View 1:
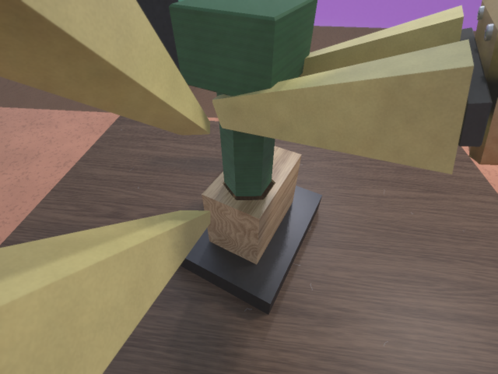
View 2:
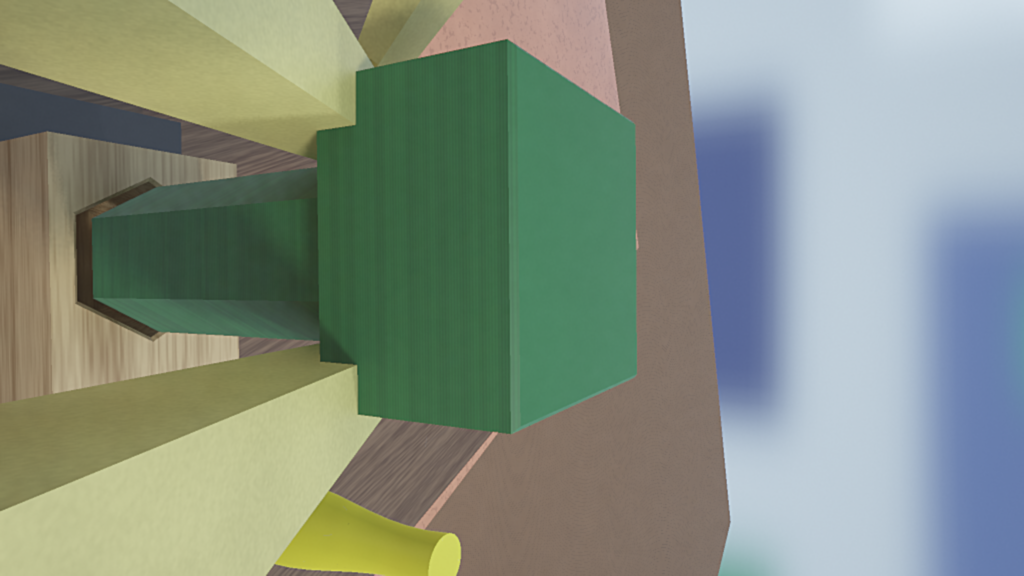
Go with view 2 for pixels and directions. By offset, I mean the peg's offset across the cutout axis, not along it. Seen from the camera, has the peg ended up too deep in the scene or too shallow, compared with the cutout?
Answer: Too deep
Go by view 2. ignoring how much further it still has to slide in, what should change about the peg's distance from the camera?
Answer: make it closer
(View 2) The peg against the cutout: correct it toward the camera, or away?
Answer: toward the camera
